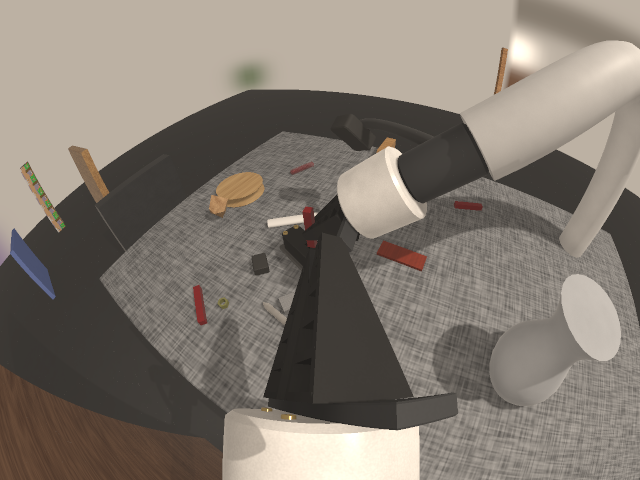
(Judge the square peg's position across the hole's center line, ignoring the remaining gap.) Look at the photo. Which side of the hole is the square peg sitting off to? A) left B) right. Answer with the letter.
B

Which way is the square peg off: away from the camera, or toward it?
toward

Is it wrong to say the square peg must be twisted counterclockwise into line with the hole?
Yes

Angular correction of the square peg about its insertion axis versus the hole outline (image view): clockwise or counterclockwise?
clockwise

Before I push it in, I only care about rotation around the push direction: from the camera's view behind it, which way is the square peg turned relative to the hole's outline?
Counterclockwise
